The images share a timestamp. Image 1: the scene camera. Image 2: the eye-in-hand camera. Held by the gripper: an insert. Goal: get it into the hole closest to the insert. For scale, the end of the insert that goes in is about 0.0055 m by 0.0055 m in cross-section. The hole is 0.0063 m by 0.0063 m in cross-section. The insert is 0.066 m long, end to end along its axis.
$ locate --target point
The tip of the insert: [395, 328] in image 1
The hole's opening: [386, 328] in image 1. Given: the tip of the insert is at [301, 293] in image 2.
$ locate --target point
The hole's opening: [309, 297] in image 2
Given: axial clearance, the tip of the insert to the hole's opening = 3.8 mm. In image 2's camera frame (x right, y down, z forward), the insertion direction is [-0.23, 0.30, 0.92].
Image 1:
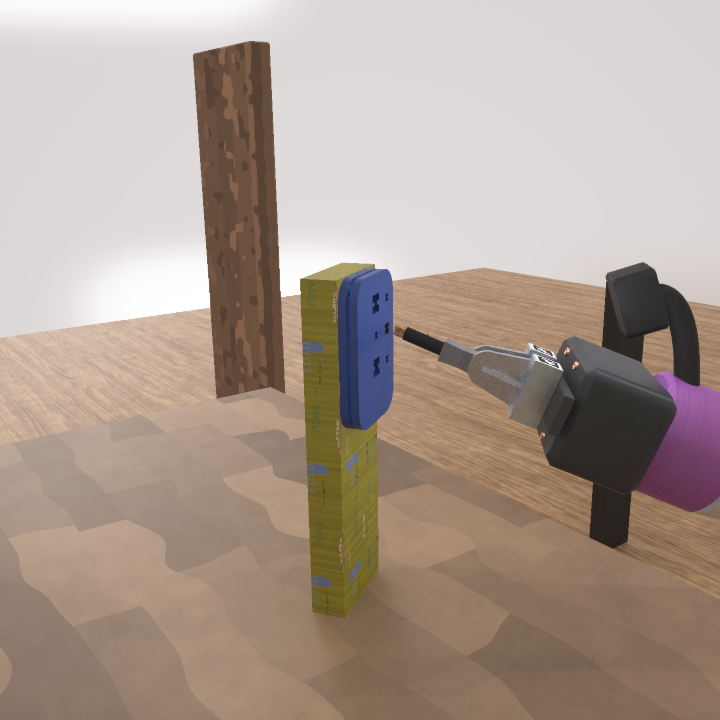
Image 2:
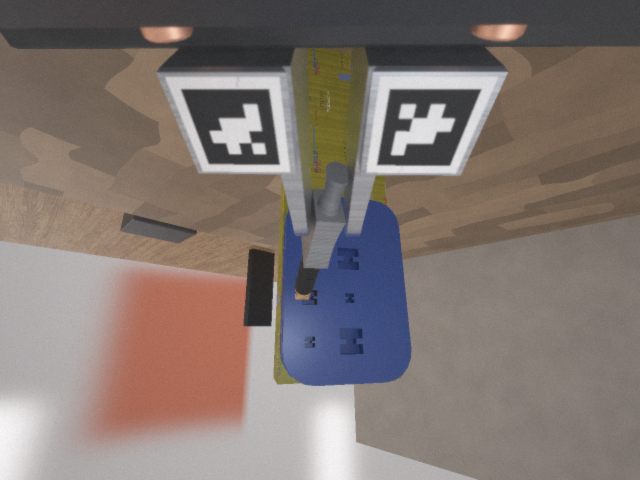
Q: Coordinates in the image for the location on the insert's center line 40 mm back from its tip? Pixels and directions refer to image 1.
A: [456, 355]
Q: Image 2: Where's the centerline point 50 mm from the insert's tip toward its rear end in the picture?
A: [325, 215]
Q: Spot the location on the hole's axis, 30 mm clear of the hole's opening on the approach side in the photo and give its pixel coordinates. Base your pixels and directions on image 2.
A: [327, 287]
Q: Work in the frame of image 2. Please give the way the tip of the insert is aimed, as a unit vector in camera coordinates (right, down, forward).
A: [-0.19, 0.61, 0.77]
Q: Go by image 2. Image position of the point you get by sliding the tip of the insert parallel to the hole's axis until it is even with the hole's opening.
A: [300, 294]
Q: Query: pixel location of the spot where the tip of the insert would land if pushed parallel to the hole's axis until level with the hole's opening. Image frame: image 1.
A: [389, 328]
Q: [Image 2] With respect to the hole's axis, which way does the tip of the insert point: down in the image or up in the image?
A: down
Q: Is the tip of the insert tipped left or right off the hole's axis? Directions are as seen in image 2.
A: right
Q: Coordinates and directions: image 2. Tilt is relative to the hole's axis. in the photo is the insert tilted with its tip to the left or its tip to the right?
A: right
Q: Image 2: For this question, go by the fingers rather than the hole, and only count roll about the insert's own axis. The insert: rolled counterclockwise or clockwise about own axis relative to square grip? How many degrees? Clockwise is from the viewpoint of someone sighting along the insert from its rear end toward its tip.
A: counterclockwise, 7 degrees
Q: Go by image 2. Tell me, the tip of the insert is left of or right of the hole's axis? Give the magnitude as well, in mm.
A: left, 4.5 mm
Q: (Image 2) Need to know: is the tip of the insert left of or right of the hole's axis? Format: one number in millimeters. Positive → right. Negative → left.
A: -4.5
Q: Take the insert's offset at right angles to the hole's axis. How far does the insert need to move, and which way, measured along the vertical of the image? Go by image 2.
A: 1.0 mm toward the bottom
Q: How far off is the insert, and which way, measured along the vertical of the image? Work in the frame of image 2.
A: 1.0 mm toward the top
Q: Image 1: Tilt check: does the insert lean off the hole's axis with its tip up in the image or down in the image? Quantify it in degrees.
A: up, 19 degrees
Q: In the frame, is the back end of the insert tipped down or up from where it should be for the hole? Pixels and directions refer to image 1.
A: down
